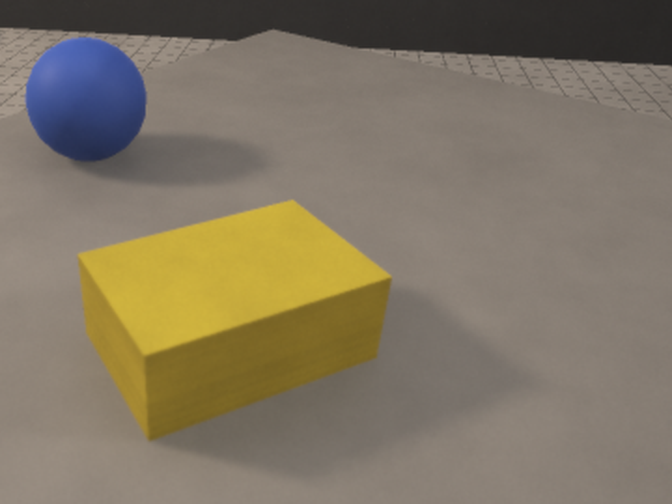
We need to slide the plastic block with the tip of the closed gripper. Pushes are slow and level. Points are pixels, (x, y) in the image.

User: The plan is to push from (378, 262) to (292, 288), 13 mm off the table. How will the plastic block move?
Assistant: It slides along with almost no turn.
